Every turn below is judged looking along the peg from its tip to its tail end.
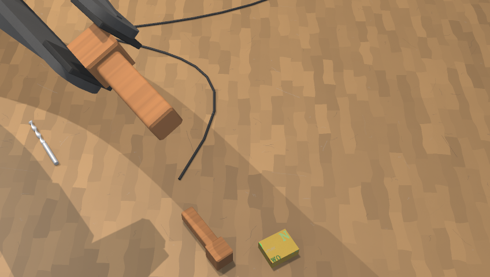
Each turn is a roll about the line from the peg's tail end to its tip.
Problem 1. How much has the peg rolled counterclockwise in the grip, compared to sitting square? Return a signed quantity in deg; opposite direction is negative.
-17
